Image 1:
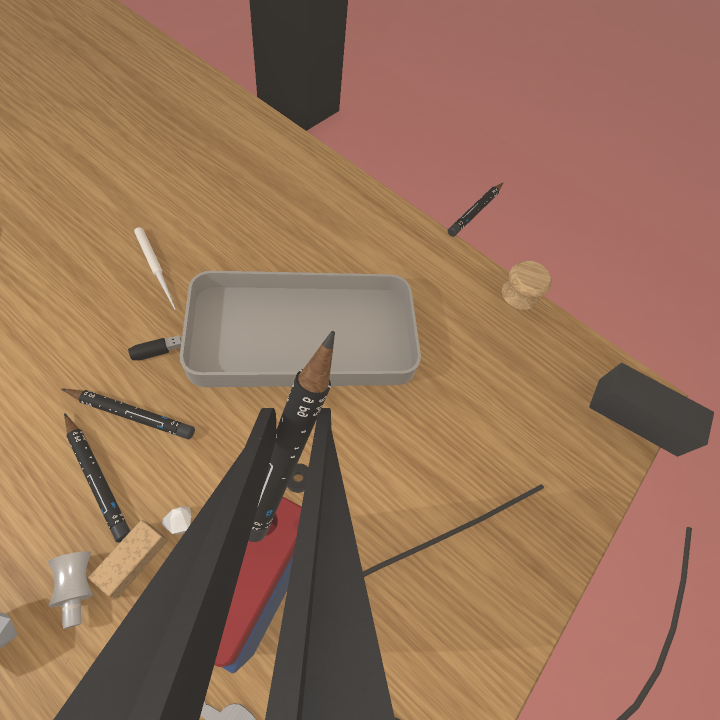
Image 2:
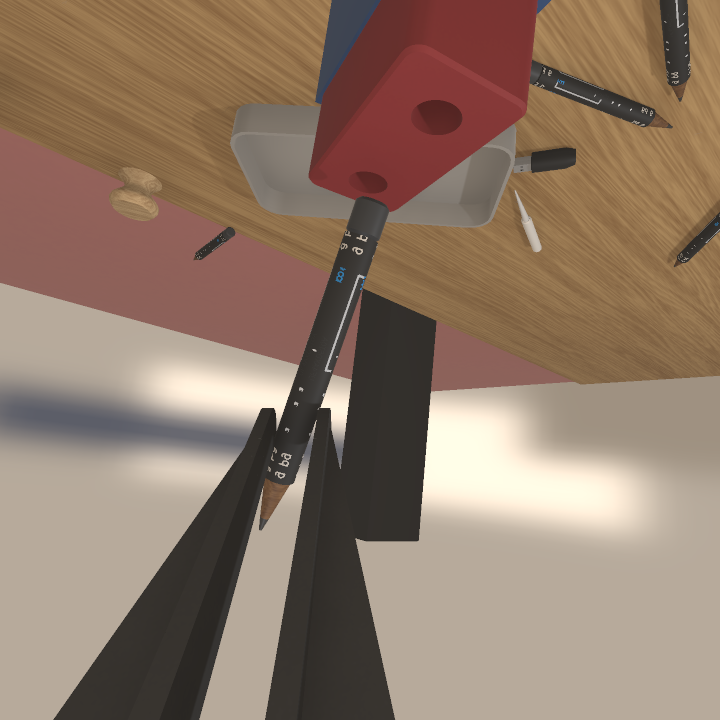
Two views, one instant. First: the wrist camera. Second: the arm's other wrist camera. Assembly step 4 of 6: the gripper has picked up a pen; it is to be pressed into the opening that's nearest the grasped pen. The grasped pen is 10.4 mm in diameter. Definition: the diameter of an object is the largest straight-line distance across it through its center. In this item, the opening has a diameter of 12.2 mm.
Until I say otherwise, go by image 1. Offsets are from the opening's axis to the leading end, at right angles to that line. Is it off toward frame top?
No
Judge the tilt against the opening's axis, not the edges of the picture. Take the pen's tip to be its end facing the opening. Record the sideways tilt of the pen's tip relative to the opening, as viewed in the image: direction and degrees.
Left, 11°
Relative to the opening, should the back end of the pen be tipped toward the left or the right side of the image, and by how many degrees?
Toward the left side, 11 degrees
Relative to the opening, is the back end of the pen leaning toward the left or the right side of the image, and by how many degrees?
Toward the right side, 11 degrees
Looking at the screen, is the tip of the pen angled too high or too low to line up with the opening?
Too low
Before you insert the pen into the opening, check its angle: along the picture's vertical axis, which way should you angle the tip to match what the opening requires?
Up
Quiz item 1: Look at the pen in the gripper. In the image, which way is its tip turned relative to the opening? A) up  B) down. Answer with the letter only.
B
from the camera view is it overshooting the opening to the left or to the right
to the left
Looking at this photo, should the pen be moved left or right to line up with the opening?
It should be moved right.
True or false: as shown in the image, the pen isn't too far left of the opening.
False
